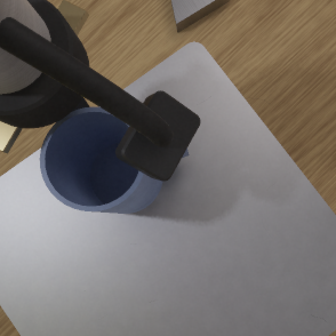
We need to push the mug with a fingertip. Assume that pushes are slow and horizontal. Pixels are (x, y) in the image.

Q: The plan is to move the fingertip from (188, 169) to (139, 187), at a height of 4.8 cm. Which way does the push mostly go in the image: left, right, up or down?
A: left

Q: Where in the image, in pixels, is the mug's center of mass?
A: (121, 167)

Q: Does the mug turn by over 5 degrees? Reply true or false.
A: true
